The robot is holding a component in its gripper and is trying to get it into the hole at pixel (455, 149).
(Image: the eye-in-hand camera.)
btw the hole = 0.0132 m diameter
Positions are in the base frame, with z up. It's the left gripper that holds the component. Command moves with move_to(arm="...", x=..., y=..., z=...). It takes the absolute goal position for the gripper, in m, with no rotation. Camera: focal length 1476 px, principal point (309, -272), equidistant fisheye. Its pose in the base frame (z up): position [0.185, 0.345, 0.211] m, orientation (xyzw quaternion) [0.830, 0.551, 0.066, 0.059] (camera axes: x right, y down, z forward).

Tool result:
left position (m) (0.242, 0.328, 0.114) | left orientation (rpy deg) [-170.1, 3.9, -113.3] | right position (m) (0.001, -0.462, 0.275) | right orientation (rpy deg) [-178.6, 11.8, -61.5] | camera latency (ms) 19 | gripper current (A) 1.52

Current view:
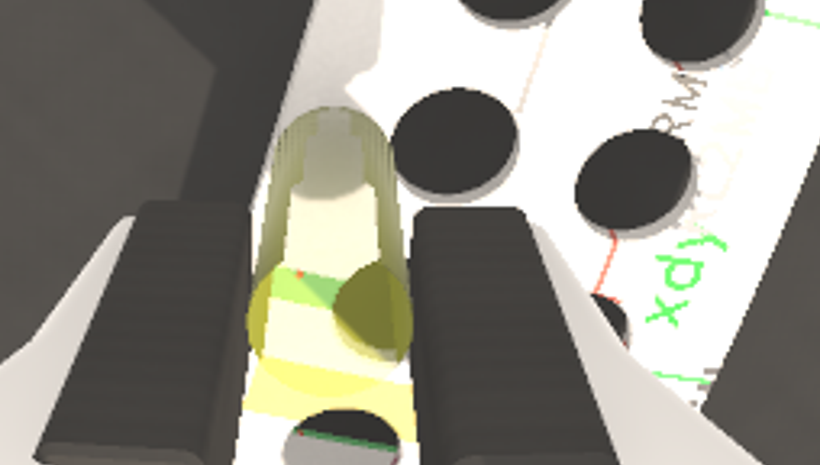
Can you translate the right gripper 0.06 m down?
move_to(arm="right", x=0.001, y=-0.462, z=0.215)

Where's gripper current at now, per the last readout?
1.52 A

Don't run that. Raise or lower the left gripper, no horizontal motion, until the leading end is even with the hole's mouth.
move_to(arm="left", x=0.242, y=0.328, z=0.113)
